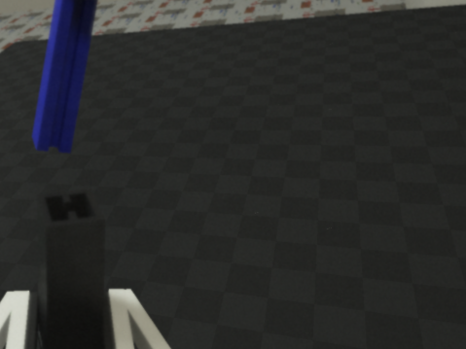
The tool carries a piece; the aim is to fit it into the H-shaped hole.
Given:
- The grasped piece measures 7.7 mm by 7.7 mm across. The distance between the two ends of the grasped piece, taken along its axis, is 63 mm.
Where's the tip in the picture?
[50, 144]

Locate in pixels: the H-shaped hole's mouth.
[69, 206]

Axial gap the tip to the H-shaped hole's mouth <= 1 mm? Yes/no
no

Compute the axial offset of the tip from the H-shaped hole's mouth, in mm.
5.5

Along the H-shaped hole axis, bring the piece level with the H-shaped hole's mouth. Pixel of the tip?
[51, 166]

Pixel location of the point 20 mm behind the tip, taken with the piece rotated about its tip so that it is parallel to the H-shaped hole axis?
[50, 59]

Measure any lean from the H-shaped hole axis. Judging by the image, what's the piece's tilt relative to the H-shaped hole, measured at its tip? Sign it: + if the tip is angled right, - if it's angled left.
-10°

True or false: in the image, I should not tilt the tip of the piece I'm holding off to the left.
True

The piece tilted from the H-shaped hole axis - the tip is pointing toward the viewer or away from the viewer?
toward

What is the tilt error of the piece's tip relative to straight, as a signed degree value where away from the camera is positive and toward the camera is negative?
-4°

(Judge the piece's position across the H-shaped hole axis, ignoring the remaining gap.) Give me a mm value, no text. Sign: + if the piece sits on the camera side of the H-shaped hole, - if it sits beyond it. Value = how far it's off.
-16.2

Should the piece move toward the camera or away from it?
toward

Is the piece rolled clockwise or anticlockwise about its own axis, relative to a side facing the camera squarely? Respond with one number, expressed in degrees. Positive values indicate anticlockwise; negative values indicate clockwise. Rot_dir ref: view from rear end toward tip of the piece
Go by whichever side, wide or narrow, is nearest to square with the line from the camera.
13
